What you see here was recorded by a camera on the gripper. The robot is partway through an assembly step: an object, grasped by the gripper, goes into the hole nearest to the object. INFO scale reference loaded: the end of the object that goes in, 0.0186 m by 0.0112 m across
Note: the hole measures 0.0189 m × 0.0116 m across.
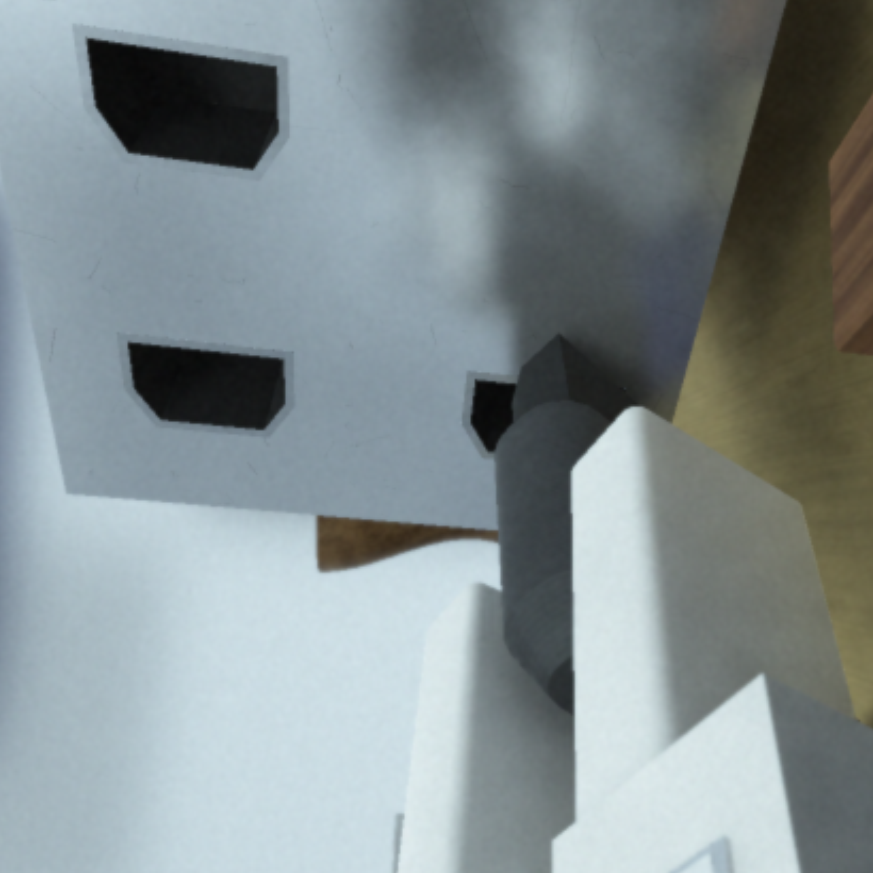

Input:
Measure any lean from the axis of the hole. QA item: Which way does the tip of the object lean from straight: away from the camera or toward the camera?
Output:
The tip leans 3° away from the camera.

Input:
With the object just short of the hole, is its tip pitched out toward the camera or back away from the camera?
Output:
Back away from the camera

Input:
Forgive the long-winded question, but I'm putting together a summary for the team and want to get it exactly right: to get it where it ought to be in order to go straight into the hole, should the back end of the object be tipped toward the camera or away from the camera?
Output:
Away

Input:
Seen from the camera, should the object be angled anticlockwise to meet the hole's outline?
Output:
Yes

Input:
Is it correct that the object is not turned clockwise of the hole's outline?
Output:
No

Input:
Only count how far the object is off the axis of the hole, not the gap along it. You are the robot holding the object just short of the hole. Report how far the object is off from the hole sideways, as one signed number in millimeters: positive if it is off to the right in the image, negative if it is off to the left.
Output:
+5.1 mm

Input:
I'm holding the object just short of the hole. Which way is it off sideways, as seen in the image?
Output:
Right.

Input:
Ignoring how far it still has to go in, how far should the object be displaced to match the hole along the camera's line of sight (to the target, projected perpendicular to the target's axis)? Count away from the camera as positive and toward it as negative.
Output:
+4.3 mm

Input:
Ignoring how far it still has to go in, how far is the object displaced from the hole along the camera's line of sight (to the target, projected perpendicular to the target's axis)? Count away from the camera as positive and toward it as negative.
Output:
-4.3 mm

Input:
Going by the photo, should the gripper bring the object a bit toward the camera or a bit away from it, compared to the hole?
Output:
A bit away from the camera, 4.3 mm.
